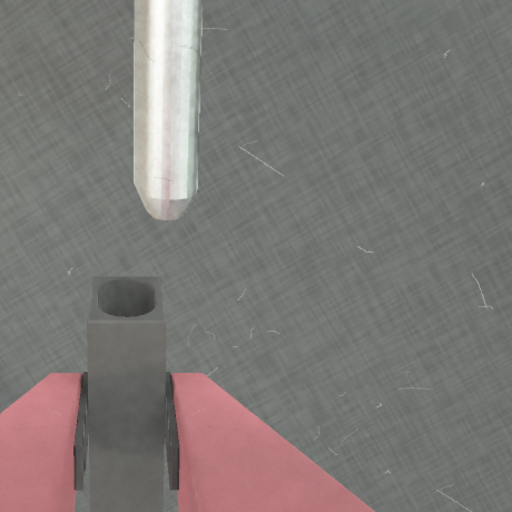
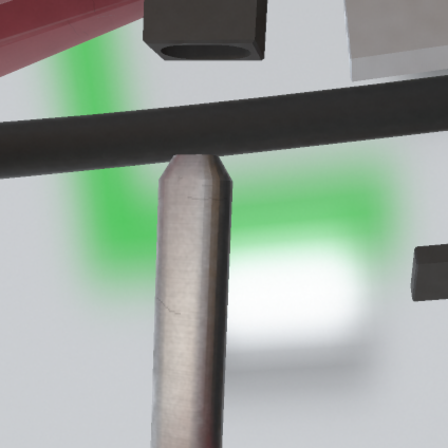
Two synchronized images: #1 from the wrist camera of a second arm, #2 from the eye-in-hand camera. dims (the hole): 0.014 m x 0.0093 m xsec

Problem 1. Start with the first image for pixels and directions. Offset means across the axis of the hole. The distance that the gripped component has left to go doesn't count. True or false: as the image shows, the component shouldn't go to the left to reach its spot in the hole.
False
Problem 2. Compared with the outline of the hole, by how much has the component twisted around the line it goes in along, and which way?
Anticlockwise, 16°.
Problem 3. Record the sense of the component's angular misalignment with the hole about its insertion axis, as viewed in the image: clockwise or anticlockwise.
anticlockwise
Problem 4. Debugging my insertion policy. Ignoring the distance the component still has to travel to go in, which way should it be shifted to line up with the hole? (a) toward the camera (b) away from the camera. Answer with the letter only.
b
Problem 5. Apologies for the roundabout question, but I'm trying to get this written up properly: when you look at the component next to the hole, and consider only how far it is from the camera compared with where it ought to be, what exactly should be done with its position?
Move it farther from the camera
